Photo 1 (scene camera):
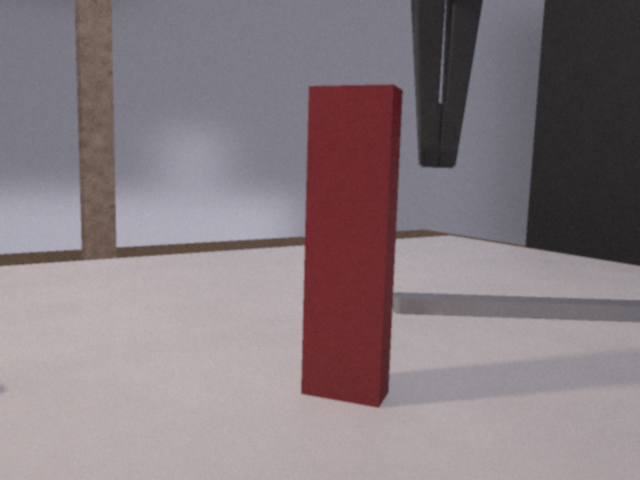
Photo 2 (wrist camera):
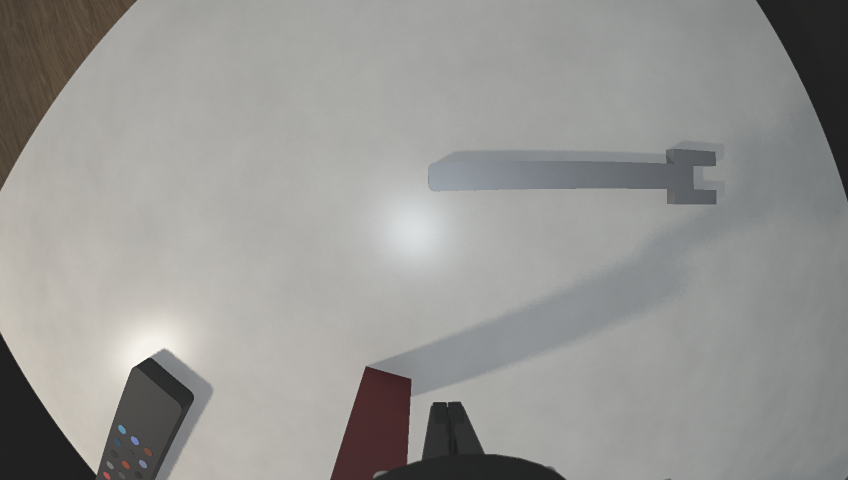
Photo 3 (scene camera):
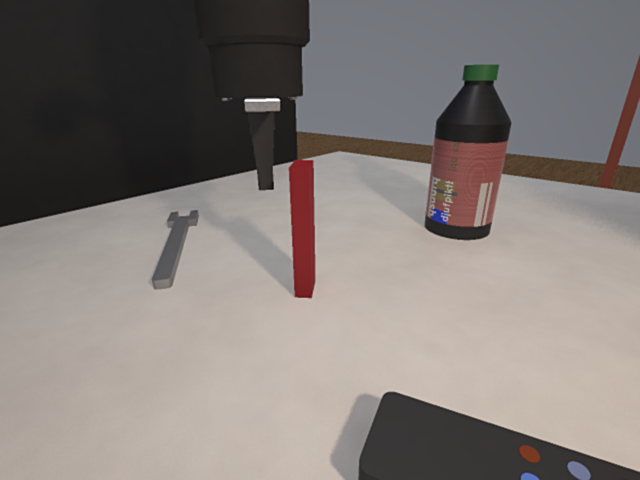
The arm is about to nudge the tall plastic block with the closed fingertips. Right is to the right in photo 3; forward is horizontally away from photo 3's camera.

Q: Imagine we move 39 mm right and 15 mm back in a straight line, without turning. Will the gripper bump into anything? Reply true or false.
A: true
